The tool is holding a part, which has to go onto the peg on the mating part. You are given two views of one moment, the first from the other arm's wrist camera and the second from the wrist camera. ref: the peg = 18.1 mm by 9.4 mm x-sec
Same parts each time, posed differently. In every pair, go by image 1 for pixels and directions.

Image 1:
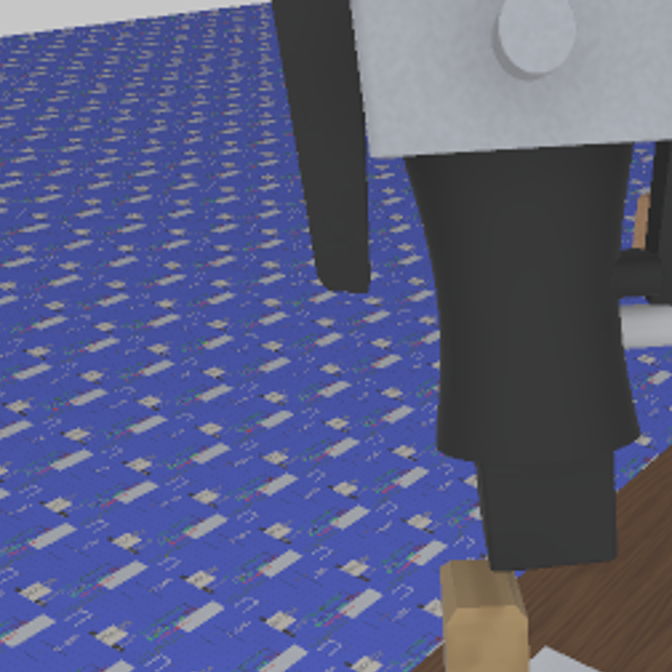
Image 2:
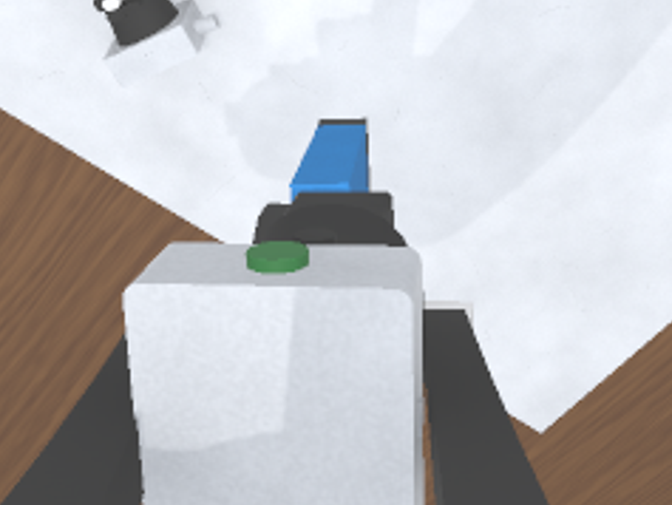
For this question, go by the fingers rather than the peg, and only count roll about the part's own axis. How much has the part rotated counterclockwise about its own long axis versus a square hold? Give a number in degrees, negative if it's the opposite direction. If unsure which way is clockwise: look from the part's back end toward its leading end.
0

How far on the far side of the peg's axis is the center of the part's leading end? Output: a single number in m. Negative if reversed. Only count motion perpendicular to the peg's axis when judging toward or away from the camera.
0.0109

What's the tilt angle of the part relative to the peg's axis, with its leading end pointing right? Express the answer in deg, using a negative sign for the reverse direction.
4

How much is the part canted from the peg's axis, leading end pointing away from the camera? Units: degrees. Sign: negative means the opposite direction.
0

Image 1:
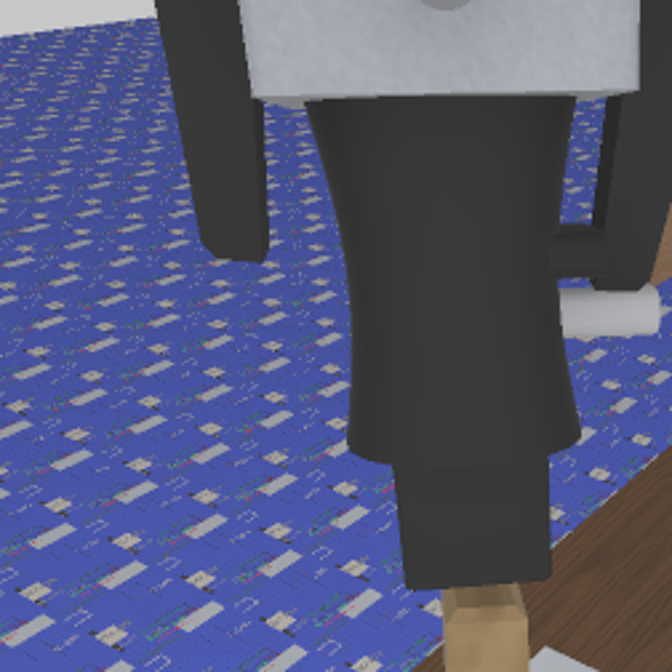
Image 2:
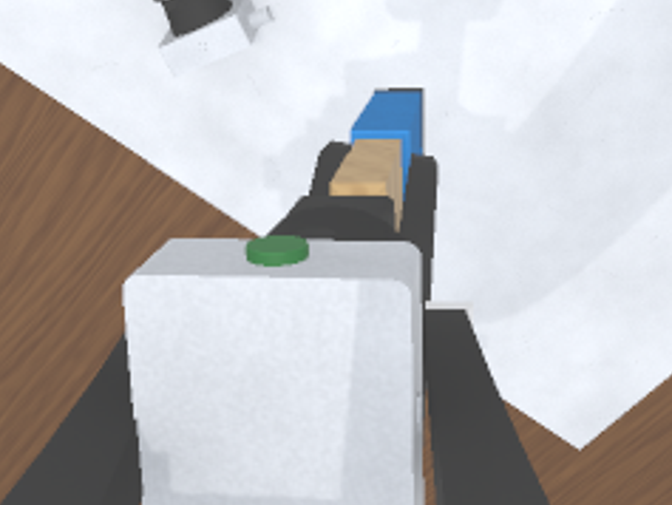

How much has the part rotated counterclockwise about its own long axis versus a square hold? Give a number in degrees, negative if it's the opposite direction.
0

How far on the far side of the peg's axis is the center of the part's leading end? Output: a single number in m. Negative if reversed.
-0.0035

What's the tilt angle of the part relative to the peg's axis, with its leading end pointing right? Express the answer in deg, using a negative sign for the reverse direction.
2

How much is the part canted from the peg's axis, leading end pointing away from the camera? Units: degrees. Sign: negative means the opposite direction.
1

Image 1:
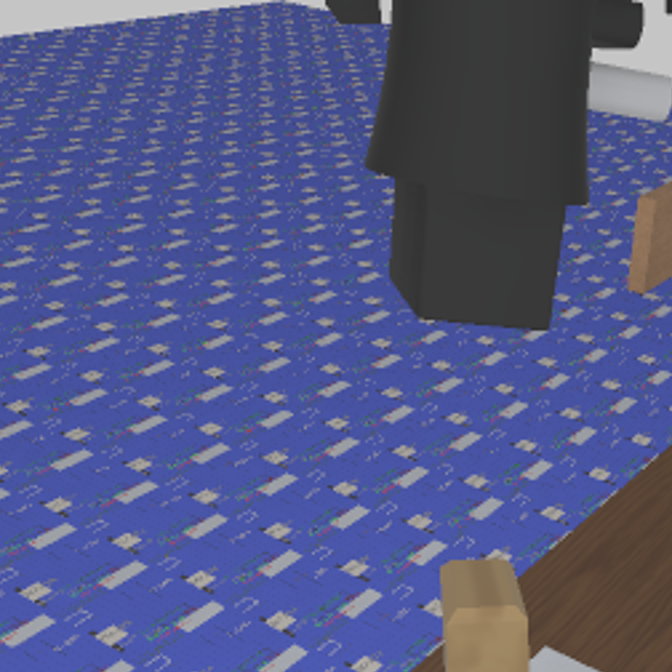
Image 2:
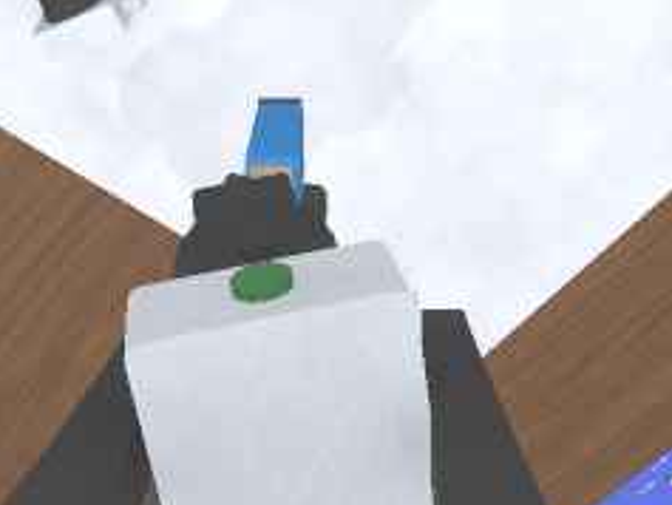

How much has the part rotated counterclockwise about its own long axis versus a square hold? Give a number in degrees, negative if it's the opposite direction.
7

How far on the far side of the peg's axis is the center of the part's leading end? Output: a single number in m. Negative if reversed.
0.0155

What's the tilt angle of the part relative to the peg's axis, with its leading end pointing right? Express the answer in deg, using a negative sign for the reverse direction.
-8

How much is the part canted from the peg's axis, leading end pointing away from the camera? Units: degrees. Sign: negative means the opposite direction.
3
